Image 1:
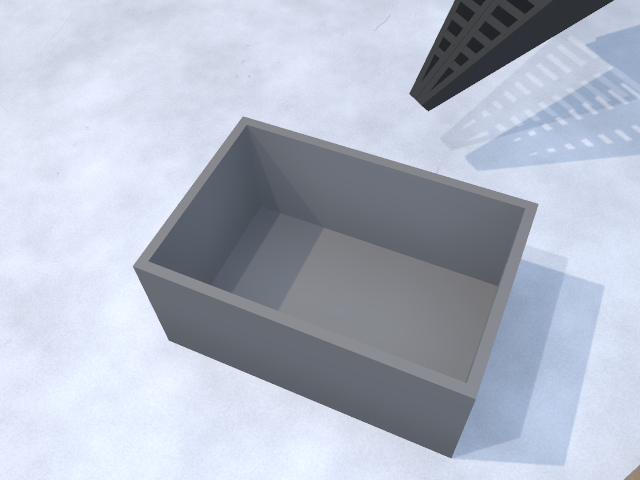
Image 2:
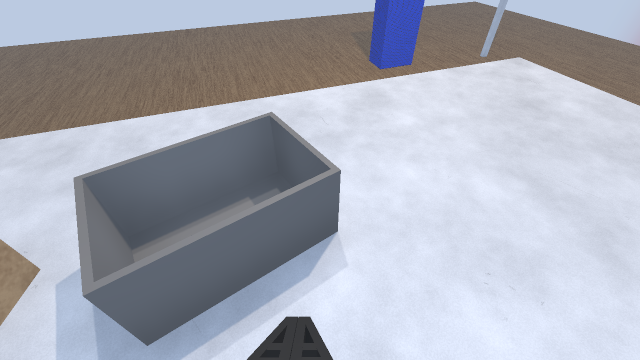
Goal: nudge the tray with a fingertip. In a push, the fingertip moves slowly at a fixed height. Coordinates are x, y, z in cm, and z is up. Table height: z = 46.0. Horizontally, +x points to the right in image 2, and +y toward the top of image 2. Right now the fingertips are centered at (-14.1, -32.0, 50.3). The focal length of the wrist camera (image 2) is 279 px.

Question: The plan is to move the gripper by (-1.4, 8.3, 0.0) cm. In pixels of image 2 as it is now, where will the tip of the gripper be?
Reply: (282, 183)

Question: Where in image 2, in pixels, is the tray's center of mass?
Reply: (223, 213)

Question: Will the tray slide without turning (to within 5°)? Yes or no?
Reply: No
